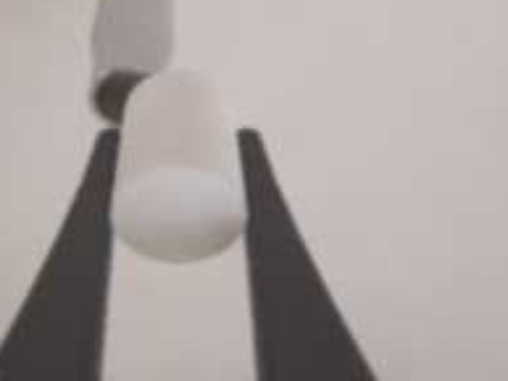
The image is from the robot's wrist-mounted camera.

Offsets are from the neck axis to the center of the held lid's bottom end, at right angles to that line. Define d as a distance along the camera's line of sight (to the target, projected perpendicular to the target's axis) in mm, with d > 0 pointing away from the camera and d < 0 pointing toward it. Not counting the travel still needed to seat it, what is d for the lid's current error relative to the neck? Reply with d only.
2
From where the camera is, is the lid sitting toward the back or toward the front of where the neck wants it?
back
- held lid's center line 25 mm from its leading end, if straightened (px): (181, 208)
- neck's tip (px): (126, 100)
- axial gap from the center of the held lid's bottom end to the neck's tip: 2 mm
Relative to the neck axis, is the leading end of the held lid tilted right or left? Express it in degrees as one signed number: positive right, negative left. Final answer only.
1
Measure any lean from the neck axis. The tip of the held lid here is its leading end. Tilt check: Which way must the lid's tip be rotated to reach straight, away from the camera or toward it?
The tip must be rotated 4° toward the camera.
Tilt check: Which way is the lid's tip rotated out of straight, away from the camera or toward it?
The tip is rotated 4° away from the camera.
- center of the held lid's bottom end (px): (178, 115)
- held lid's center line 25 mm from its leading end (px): (178, 201)
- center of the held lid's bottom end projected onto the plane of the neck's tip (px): (178, 109)
